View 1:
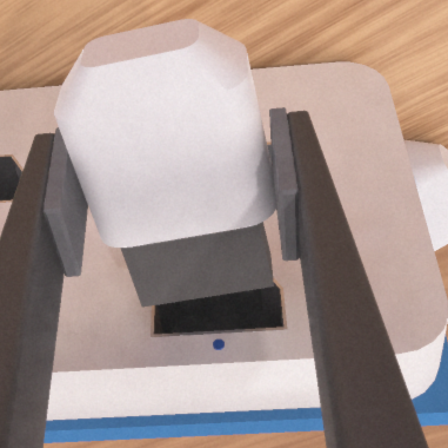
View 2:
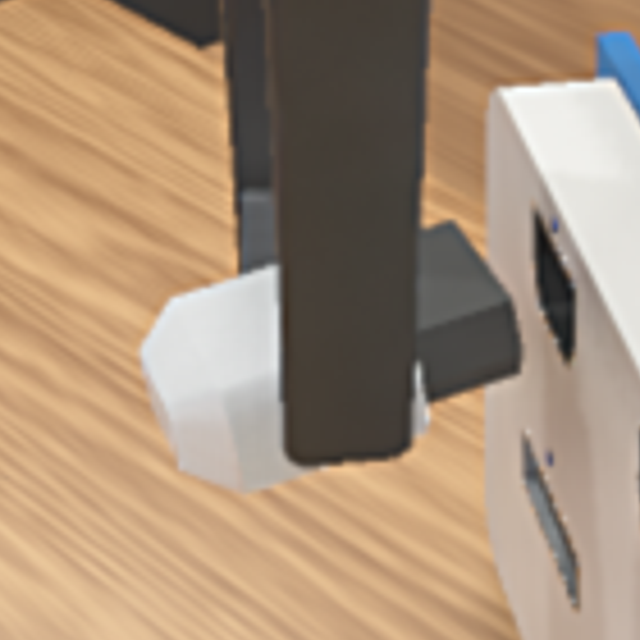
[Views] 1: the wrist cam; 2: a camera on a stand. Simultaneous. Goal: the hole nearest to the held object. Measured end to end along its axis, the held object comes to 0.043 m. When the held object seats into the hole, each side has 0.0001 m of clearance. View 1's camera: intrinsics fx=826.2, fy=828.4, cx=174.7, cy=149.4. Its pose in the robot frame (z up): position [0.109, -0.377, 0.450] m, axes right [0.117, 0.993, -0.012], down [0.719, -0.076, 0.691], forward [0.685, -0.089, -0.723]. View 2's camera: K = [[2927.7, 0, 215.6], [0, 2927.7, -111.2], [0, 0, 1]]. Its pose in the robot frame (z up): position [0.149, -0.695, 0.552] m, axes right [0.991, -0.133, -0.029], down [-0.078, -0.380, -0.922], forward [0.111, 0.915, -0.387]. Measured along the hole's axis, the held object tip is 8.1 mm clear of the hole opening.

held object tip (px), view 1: (207,271)
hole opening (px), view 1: (217,299)
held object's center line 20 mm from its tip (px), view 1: (179,176)
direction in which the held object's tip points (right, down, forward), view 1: [0.24, 0.81, 0.53]
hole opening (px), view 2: (554,291)
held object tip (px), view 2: (492,300)
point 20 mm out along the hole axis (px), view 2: (396,306)
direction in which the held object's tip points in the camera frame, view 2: [0.95, -0.29, 0.16]
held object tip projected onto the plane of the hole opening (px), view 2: (555,294)
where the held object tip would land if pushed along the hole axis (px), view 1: (211,299)
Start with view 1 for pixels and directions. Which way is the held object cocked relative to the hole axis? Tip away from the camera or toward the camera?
toward
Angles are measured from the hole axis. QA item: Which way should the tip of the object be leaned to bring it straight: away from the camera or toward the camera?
The tip should be leaned 11° away from the camera.
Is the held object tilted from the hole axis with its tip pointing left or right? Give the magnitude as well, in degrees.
6 deg right
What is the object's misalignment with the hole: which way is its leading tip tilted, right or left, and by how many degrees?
Right, 6 degrees
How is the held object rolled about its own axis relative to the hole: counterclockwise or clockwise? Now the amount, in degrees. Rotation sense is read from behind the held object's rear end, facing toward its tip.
1 deg counterclockwise
